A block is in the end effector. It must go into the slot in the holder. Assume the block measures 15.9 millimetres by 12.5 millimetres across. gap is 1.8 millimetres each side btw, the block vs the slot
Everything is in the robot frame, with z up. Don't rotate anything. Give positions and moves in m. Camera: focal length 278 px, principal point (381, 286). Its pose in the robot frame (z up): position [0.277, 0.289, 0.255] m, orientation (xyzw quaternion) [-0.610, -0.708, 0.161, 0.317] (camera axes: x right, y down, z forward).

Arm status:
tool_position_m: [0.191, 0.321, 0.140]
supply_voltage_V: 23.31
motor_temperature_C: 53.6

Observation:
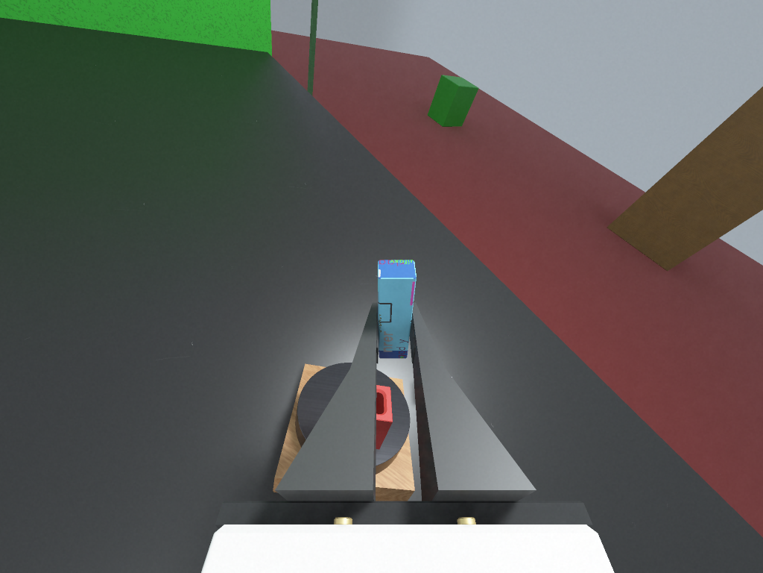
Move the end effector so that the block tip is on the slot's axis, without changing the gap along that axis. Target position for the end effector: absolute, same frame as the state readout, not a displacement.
[0.191, 0.319, 0.140]
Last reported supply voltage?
23.31 V
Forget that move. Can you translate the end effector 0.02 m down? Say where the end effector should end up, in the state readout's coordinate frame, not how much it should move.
[0.191, 0.321, 0.120]
